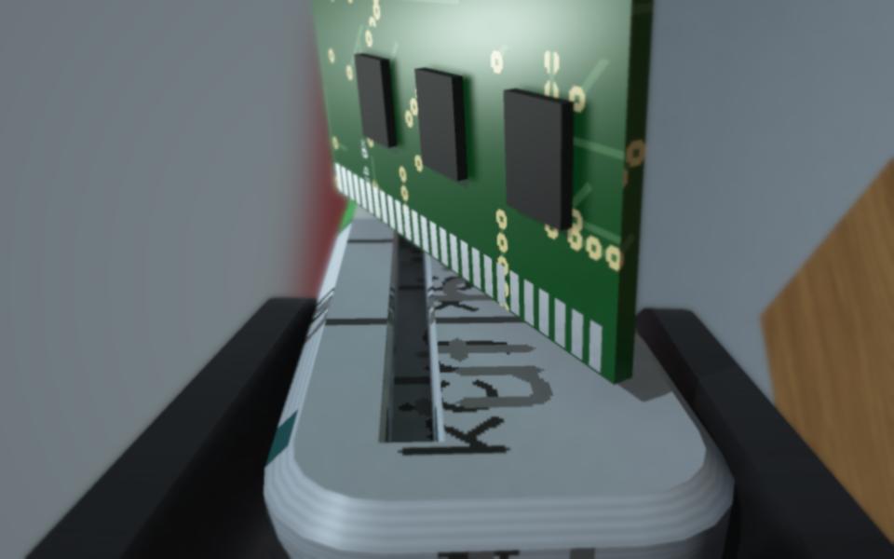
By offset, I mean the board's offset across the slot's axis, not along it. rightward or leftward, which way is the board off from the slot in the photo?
rightward
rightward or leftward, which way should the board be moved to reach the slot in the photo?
leftward
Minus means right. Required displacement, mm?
2.8 mm
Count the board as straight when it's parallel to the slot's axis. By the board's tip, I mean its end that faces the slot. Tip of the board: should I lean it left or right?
Left.
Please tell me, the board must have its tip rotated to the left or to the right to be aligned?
To the left.
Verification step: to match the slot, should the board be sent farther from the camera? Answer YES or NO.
YES
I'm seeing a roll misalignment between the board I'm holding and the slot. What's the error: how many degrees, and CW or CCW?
25° CCW
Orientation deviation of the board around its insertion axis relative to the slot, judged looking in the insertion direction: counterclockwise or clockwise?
counterclockwise
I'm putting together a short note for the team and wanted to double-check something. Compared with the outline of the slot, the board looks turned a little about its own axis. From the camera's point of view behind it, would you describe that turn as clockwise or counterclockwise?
Counterclockwise
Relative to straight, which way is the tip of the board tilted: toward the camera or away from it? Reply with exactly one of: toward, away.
away
